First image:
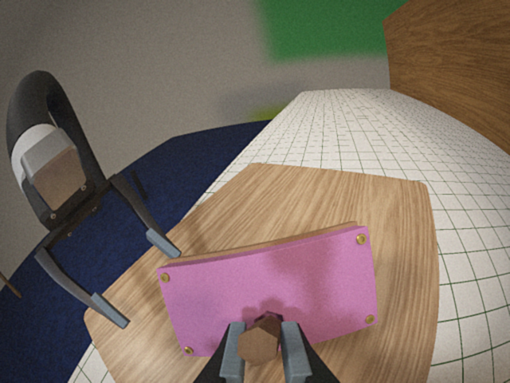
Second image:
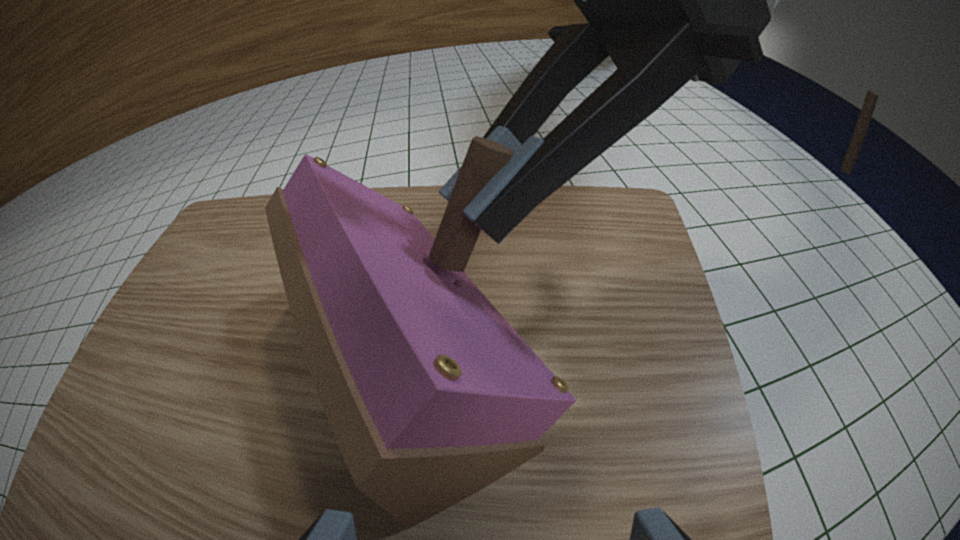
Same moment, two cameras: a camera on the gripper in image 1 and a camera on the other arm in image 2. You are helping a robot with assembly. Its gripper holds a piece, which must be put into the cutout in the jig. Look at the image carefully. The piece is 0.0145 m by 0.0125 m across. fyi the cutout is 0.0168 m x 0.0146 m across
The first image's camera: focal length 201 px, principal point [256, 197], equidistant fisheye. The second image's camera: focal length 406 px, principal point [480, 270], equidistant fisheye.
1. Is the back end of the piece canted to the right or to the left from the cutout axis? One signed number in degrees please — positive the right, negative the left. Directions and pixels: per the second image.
-14
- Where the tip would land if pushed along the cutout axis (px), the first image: [270, 324]
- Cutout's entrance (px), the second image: [441, 270]
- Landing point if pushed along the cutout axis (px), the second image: [440, 270]
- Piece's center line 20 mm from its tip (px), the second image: [468, 207]
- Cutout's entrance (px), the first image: [270, 324]
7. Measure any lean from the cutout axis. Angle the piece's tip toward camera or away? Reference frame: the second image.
toward
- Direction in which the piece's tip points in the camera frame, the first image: [0.16, 0.46, 0.87]
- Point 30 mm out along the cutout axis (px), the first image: [269, 358]
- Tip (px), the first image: [270, 327]
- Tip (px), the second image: [448, 260]
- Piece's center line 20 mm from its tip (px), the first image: [265, 335]
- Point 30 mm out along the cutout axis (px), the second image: [496, 199]
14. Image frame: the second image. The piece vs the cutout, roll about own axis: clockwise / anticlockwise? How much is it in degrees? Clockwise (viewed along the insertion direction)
12° clockwise
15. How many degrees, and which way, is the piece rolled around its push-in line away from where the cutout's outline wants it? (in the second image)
12° clockwise.
